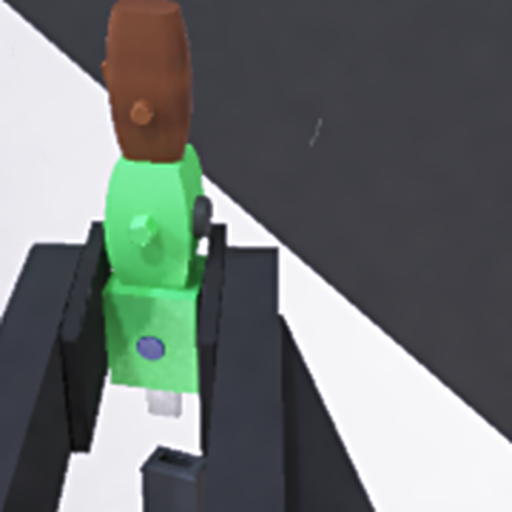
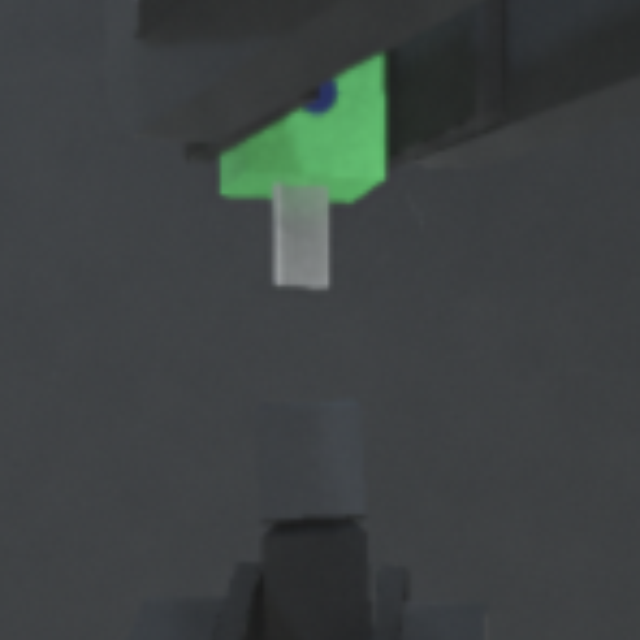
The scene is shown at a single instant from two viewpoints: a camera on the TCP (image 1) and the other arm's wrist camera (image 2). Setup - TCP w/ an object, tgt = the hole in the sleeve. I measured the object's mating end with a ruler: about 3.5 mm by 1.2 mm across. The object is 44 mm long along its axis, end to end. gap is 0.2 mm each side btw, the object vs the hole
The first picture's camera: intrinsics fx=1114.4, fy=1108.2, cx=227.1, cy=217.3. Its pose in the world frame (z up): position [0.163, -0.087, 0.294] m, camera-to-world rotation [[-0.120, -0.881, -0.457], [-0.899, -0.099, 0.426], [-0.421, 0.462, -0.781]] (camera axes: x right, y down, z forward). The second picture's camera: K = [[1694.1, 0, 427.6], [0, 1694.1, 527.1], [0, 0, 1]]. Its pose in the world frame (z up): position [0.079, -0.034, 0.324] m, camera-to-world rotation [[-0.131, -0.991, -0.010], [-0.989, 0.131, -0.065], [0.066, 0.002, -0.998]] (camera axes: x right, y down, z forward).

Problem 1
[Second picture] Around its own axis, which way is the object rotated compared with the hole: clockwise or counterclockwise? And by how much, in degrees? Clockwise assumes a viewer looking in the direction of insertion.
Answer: Can't tell exactly from this view: probably between 10 deg counterclockwise and 38 deg counterclockwise. A closer look or another angle would help.
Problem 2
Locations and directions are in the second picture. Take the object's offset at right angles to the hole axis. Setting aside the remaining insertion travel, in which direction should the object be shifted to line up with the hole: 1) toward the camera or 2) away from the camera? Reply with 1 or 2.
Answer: 2
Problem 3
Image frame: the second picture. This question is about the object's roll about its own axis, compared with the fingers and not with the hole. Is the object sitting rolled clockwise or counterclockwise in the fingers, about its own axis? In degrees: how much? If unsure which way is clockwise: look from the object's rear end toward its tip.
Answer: Hard to tell from this view: somewhere between 16 deg clockwise and 12 deg counterclockwise. I'd look again from closer, or from another side.
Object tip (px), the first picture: [165, 413]
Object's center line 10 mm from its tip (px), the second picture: [300, 128]
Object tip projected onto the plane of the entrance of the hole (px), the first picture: [168, 470]
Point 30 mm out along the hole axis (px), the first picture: [165, 205]
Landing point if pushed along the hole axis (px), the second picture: [307, 401]
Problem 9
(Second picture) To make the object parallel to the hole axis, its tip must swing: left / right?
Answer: Right
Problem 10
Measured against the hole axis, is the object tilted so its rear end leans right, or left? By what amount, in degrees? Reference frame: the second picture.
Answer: 3 deg right
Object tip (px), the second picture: [301, 287]
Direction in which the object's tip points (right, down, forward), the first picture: [0.01, 0.86, 0.51]
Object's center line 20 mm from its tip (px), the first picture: [157, 249]
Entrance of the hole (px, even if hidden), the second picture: [307, 406]
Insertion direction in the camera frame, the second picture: [0.06, 1.00, -0.08]
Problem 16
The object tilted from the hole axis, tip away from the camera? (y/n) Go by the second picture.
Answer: Yes
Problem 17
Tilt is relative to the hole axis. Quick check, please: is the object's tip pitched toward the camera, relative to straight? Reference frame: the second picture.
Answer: No
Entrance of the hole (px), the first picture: [176, 459]
